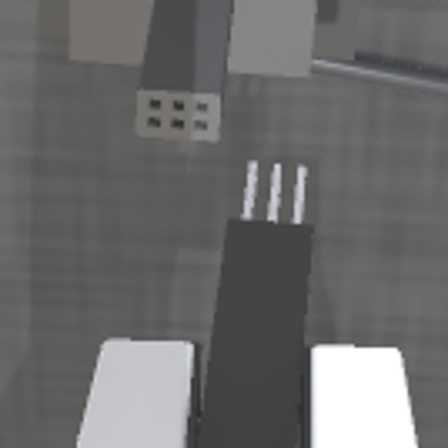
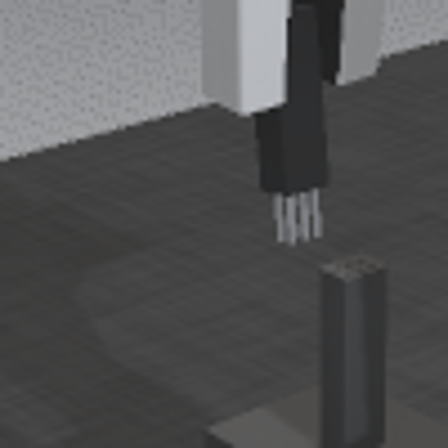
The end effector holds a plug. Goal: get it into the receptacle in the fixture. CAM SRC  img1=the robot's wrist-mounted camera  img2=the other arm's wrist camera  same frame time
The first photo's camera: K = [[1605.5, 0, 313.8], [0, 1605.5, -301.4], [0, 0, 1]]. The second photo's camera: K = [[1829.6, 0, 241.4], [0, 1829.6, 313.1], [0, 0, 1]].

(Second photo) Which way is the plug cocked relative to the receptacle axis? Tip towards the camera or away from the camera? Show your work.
If it were straight, the plug would be seen about 68° from end-on
It's seen about 77° from end-on
Its rear end leans 77 - 68 = 9° away from the camera, so its tip points towards the camera
Answer: towards
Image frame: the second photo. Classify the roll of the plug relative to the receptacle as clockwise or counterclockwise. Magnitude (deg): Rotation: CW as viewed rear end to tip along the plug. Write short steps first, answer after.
Across its tip, its midline runs from (285, 243) to (313, 234)
Matched to the receptacle, that would run from (285, 243) to (314, 235)
So it's rolled about 2° counterclockwise
Answer: counterclockwise, 2 degrees
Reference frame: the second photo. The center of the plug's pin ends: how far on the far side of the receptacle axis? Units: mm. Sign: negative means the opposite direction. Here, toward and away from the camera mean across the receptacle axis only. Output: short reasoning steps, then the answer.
The second photo: tip at (299, 239), receptacle at (354, 266)
The first photo: tip at (277, 174), receptacle at (178, 115)
Let g be the gap along the axis, d the offset away from the second photo's camera, and s the offset to the right in the second photo
s ≈ -8.5 mm
In the second photo it looks 4.1 mm out along the axis: 0.92 g + 0.39 d + 0.01 s = 4.1
In the first photo it looks 11.1 mm across the axis (right is positive): -0.6 d - 0.8 s = 11.1
Solving: g = 7.6 mm, d = -7.2 mm
Answer: -7.2
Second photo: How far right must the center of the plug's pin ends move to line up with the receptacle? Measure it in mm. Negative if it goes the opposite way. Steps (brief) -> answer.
Tip at (299, 239), receptacle at (354, 266)
Gap along the axis ≈ 7.6 mm
Pushed straight in, it lands at (299, 284)
Its miss has a component of 54.2 px left
Scale that way ≈ 6.39 px/mm
Offset = 54.2 / 6.39 = 8.5 mm
Answer: 8.5
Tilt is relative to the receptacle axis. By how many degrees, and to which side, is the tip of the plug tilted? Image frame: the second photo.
5° to the right
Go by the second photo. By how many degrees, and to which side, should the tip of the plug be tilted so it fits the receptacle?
5° to the left
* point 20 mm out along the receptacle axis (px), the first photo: (157, 255)
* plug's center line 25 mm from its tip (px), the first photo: (252, 399)
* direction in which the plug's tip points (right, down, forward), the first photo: [0.07, -0.59, 0.81]
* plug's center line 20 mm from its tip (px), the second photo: (289, 110)
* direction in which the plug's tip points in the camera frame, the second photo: [0.09, 0.96, 0.27]
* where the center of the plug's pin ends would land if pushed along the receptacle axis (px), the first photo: (280, 124)
